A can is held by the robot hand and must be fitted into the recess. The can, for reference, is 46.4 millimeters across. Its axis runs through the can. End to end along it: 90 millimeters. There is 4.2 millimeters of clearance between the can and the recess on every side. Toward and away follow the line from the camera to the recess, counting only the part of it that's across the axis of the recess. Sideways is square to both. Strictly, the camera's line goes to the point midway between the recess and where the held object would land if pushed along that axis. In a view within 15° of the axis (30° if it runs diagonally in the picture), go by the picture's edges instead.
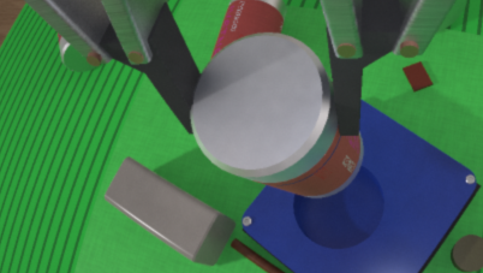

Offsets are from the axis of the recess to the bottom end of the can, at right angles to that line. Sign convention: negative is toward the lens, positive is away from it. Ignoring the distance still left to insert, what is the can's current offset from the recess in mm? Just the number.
15.4
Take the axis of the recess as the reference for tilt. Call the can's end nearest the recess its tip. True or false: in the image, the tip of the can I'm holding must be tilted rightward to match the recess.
False
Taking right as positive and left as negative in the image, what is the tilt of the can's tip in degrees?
7°
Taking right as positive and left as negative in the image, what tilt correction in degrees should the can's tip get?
-7°
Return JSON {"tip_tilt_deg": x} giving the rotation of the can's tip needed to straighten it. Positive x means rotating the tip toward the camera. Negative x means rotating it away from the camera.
{"tip_tilt_deg": 8}
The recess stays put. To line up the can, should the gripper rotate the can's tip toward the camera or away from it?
Rotate the tip 8° toward the camera.
